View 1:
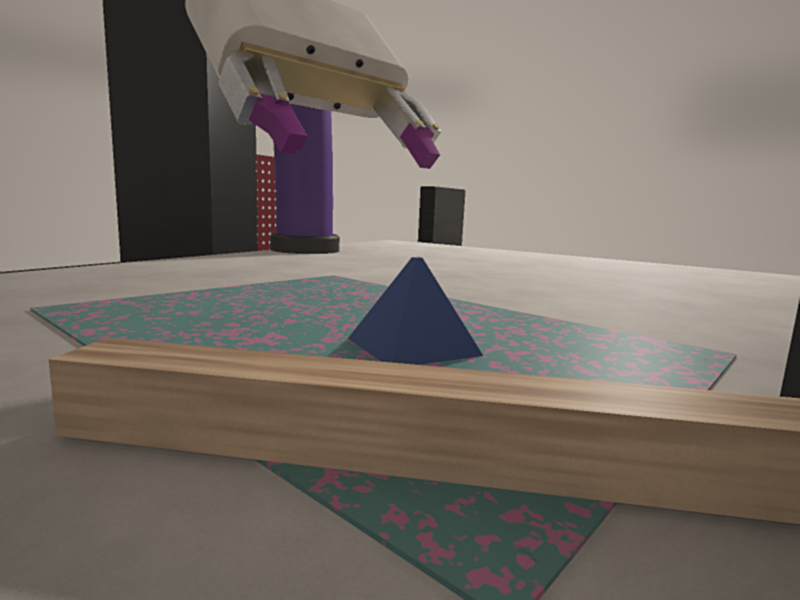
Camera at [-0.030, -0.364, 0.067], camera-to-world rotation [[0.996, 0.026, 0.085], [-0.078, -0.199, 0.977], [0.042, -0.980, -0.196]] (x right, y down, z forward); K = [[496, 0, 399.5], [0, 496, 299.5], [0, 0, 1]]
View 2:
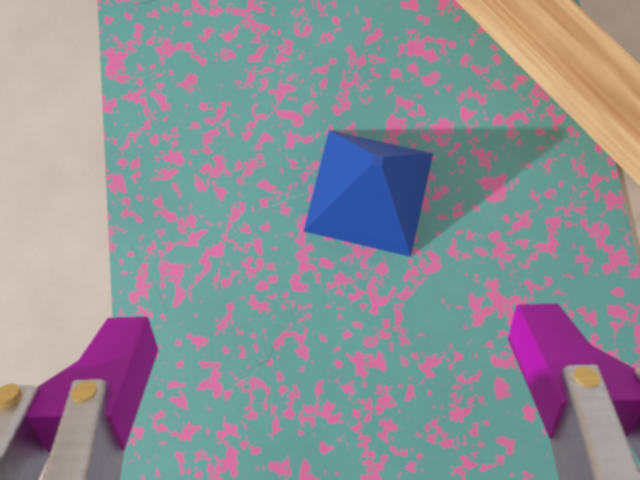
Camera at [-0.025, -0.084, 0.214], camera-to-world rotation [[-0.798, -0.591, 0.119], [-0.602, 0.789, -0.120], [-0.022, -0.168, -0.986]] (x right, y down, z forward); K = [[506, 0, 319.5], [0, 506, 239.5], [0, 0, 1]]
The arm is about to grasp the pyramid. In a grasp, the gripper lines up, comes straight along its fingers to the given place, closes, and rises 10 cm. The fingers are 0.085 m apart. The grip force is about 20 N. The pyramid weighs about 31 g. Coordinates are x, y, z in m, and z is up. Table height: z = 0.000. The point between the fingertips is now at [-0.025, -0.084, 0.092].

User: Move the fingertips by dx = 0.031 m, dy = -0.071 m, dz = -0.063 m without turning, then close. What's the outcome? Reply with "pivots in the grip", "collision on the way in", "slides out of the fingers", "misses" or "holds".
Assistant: slides out of the fingers

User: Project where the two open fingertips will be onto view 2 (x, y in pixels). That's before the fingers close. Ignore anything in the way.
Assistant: [268, 132] and [489, 124]
